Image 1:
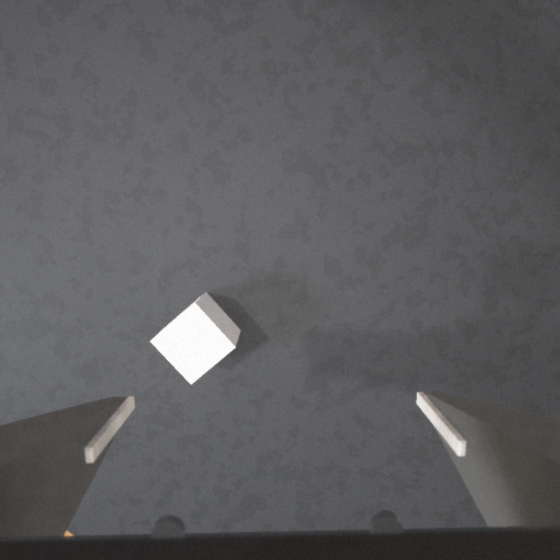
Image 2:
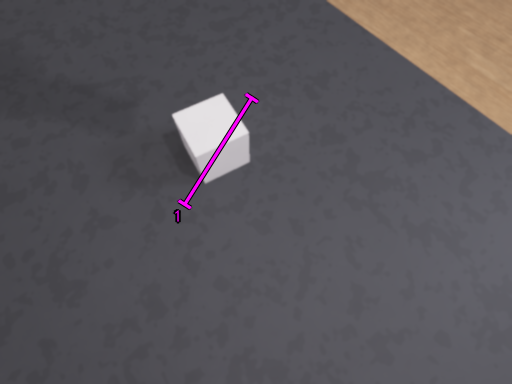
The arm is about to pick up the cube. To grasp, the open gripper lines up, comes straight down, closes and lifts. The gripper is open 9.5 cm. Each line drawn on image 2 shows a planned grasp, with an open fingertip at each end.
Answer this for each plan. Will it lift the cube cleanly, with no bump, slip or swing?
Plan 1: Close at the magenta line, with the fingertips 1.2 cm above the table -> Yes.
